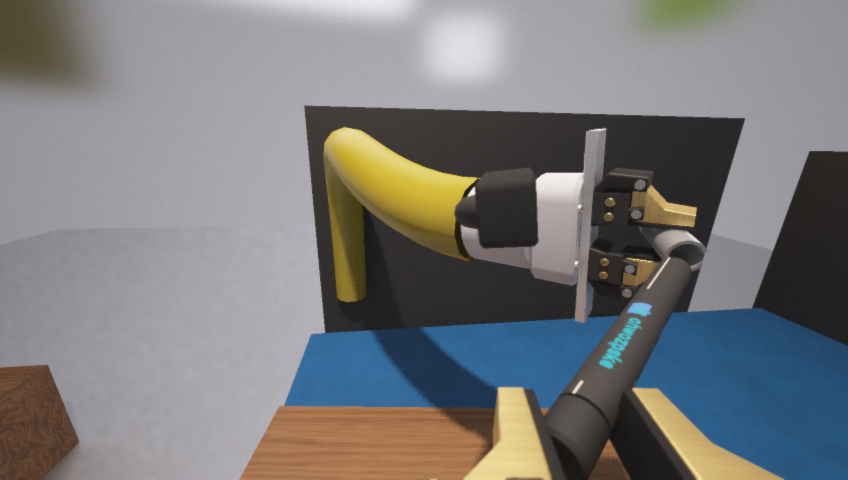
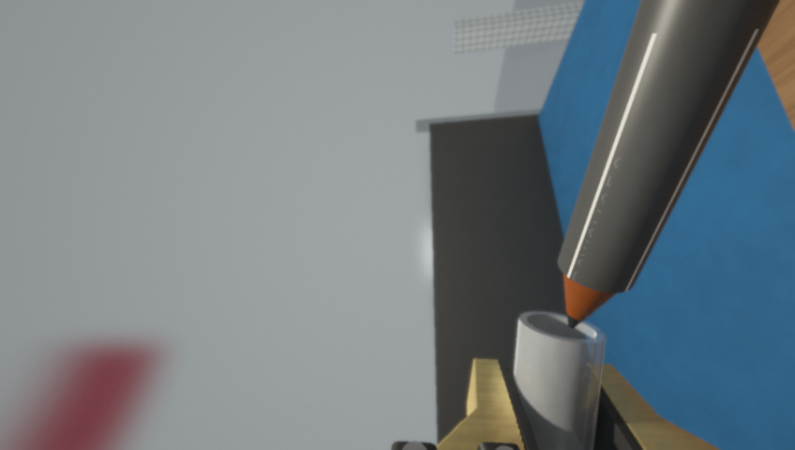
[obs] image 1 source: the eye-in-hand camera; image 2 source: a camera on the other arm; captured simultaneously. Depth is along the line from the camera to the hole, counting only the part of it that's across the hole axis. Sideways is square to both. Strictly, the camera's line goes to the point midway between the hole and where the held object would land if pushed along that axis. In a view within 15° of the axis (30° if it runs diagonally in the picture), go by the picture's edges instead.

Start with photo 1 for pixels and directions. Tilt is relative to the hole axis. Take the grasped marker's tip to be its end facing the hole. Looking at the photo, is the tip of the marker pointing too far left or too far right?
It's pointing too far right.
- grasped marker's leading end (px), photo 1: (680, 259)
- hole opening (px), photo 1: (686, 256)
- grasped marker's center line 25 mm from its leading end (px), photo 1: (668, 278)
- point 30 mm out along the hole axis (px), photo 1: (717, 289)
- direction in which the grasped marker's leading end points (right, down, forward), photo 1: [0.72, -0.27, 0.64]
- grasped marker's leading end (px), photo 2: (571, 325)
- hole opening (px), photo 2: (559, 325)
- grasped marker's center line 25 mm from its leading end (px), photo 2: (614, 221)
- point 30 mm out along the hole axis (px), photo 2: (573, 185)
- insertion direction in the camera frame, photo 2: [-0.06, 1.00, 0.07]
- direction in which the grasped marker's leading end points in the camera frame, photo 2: [0.02, 0.86, 0.51]
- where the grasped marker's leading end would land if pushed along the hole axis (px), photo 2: (570, 330)
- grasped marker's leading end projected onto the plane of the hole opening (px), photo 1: (679, 259)
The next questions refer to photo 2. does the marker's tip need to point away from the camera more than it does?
no
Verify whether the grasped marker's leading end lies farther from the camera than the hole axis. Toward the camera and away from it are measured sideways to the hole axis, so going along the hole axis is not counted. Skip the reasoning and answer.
no
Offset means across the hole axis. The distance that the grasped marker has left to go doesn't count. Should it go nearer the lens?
No
